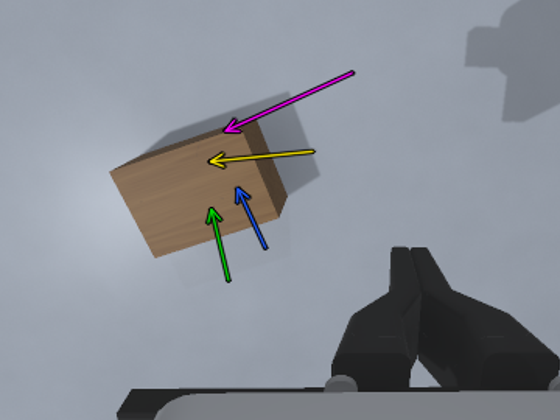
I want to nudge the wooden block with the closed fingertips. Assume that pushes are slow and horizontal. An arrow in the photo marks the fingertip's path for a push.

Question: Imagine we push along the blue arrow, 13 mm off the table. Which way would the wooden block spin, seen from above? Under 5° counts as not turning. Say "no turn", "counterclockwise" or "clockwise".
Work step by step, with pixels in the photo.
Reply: The push goes from (265, 248) to (237, 188).
In the photo, it goes mostly up.
The center of mass is at (206, 185).
The push's line passes right of the center of mass.
Pushing up, right of the center of mass, turns it counterclockwise.
Answer: counterclockwise
